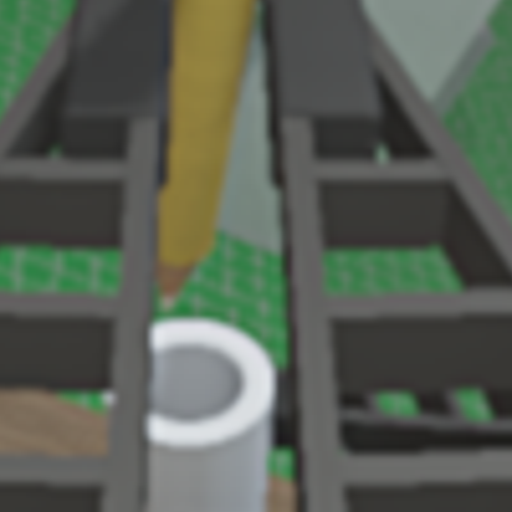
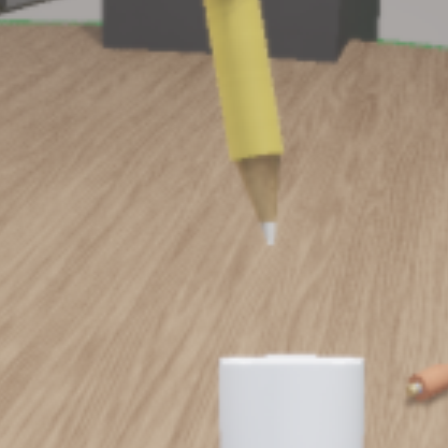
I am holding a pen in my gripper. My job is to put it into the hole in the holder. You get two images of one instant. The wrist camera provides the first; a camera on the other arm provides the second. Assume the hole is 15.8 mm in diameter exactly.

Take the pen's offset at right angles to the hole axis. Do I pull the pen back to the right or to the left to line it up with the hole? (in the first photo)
right
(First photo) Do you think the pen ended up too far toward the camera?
Yes
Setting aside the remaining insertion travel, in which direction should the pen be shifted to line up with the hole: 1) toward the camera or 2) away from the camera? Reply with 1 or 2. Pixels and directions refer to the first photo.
2
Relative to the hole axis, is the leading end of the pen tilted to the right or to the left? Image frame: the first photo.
Left
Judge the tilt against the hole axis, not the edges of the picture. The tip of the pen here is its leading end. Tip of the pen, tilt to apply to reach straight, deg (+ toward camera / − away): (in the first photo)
8°
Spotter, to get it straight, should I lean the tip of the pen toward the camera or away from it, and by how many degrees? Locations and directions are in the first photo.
Toward the camera, 8°
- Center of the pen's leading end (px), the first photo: (167, 306)
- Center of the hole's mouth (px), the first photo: (187, 380)
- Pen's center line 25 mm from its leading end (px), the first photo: (186, 183)
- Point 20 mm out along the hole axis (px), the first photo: (188, 280)
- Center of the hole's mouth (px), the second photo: (291, 360)
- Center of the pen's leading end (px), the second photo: (271, 244)
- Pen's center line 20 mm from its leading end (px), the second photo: (252, 126)
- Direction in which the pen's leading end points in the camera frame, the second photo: [0.16, 0.98, 0.13]
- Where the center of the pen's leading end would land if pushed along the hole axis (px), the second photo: (271, 359)
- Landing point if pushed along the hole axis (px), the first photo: (167, 400)
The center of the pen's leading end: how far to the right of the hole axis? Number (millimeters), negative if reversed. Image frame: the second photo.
-3
